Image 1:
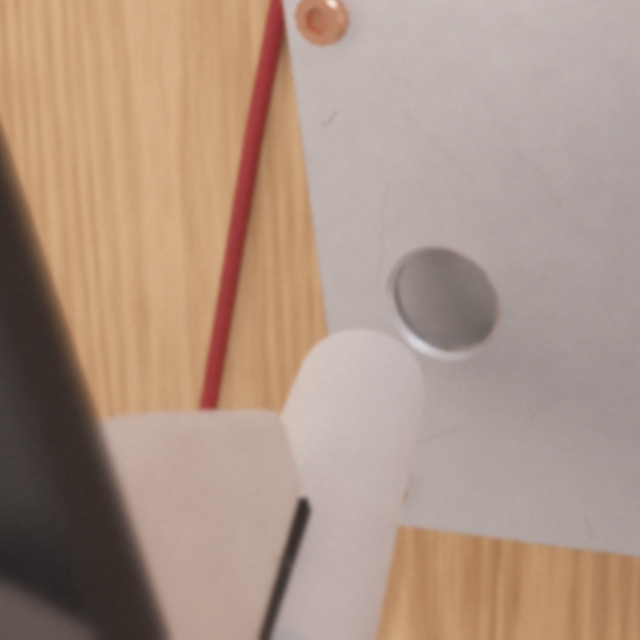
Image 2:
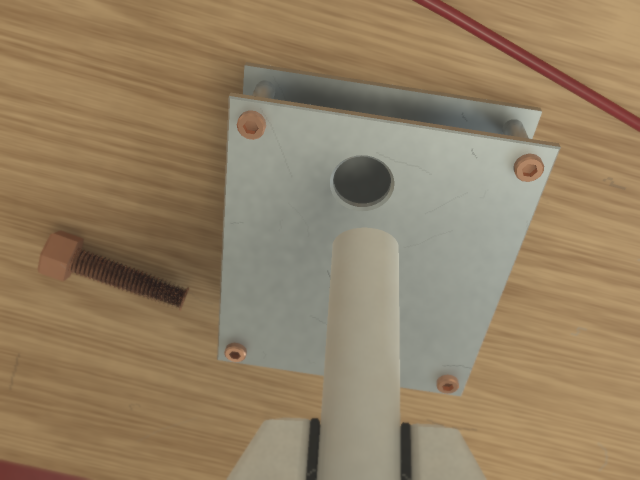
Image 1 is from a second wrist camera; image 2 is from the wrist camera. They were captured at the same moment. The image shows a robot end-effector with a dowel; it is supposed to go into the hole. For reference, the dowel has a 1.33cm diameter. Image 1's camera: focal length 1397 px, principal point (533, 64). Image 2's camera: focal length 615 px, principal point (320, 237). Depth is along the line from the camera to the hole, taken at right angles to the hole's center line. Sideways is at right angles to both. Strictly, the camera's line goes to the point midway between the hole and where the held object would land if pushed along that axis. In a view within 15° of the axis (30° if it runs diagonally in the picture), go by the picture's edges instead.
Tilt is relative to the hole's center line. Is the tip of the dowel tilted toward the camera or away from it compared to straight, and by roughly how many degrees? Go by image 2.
Toward the camera, 19°
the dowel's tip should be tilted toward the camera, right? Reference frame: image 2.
no
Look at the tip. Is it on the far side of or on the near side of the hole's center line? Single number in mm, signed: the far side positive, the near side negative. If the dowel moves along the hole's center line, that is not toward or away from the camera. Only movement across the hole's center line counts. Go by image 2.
+1
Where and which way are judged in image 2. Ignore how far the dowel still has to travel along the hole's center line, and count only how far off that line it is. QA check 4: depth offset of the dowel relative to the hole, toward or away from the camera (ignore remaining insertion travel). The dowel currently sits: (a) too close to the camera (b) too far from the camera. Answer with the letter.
b
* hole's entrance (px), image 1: (442, 303)
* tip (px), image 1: (361, 388)
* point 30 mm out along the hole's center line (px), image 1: (327, 432)
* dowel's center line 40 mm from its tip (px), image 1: (290, 621)
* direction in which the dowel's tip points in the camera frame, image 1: [0.01, -0.22, 0.98]
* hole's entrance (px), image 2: (361, 184)
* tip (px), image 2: (365, 247)
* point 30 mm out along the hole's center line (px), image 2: (358, 263)
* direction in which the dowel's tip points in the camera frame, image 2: [0.07, -0.81, 0.59]
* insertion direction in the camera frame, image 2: [0.08, -0.58, 0.81]
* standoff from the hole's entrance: 23 mm
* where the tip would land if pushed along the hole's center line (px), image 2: (367, 187)
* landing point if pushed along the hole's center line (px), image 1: (447, 293)
